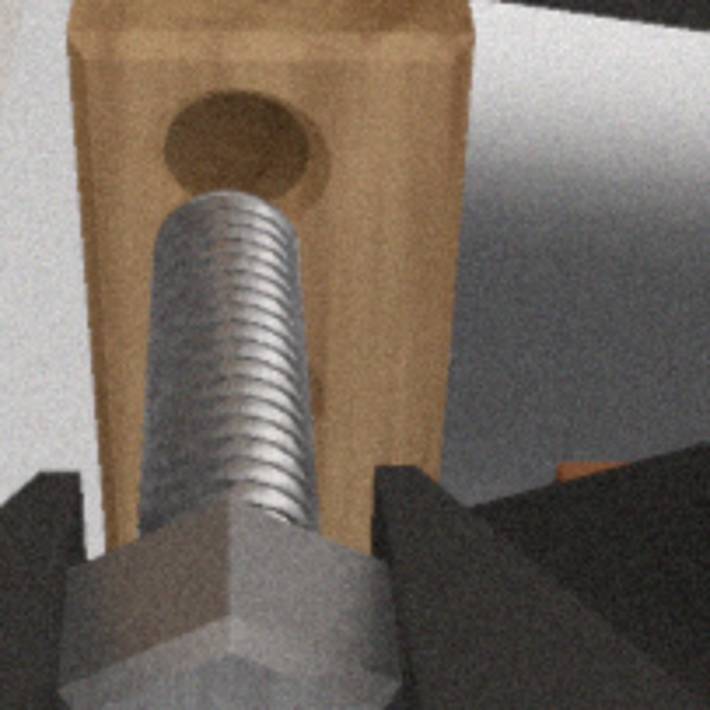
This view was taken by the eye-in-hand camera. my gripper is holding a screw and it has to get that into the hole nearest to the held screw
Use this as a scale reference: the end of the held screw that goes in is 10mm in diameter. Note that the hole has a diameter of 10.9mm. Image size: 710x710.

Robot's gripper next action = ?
Swing the screw's tail end 2.0° to the left and 5.3° away from the viewer, pivoting on its tip. Move the screw 1.7 mm away from the viewer. Then push it straight in.
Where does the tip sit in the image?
x=225, y=247
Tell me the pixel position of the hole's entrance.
x=235, y=165
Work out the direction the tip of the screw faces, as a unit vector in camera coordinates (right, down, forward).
[-0.02, -0.45, 0.89]
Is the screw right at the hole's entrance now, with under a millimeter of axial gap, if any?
no
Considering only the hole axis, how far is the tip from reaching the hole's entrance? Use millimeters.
10.9 mm
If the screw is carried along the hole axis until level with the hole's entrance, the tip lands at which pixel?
x=230, y=146
